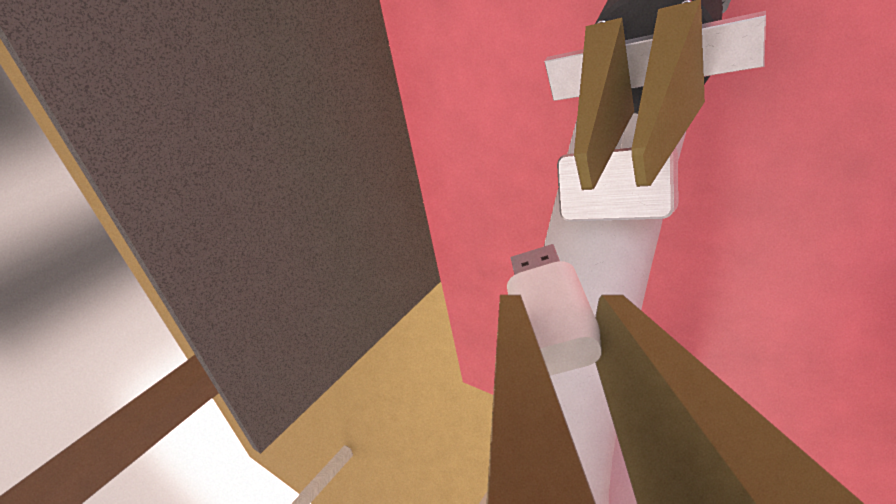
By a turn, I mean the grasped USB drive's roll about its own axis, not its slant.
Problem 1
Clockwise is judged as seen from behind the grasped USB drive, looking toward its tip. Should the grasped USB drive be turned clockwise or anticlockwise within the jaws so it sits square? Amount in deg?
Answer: Clockwise, 20°
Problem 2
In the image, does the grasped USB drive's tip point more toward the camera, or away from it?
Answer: Away
